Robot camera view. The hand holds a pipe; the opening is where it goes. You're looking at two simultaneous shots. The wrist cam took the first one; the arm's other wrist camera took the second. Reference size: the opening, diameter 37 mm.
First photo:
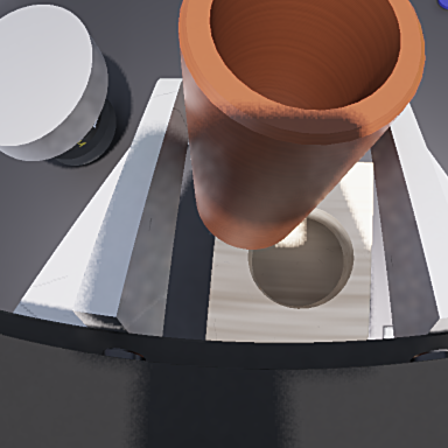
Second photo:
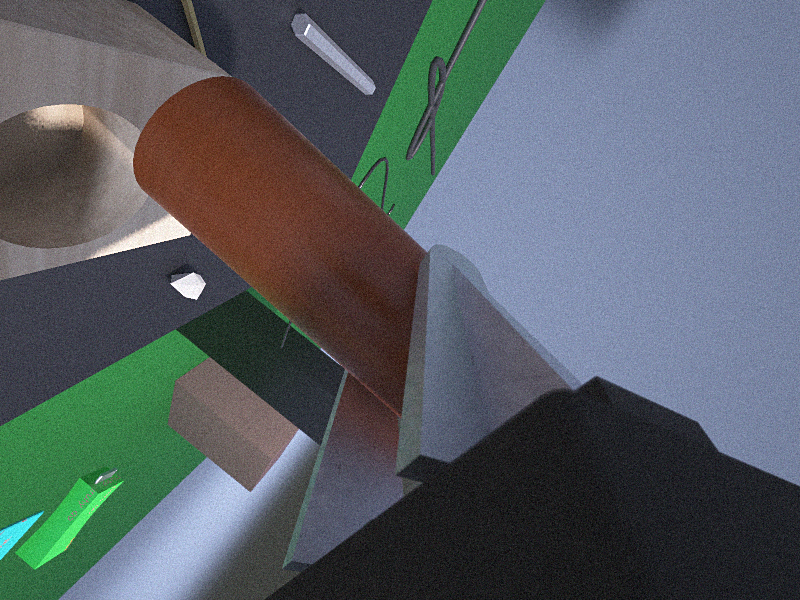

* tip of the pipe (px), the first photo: [250, 195]
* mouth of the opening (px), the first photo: [301, 257]
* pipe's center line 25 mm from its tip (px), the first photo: [258, 173]
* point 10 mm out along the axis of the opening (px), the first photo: [302, 254]
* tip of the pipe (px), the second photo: [206, 145]
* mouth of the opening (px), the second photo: [77, 183]
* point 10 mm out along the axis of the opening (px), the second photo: [110, 209]
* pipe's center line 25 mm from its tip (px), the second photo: [282, 214]
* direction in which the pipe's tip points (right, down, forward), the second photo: [-0.73, -0.68, -0.08]
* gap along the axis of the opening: 12.9 mm
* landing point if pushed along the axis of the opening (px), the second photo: [166, 114]
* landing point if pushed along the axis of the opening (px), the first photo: [252, 202]
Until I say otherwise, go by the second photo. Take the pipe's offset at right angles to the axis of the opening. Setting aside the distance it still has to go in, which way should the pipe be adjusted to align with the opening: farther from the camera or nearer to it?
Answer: Nearer
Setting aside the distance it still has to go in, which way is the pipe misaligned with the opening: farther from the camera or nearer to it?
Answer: Farther
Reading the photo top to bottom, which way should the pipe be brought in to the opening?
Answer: Toward the bottom
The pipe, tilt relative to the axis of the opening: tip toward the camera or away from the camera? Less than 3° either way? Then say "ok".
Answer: toward
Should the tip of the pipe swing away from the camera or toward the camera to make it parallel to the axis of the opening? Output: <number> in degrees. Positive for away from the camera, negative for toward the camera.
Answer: 7
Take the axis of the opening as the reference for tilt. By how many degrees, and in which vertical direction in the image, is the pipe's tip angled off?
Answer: 4° up
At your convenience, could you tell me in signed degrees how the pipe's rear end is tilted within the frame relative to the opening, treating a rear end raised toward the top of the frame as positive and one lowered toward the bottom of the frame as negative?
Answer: -4°
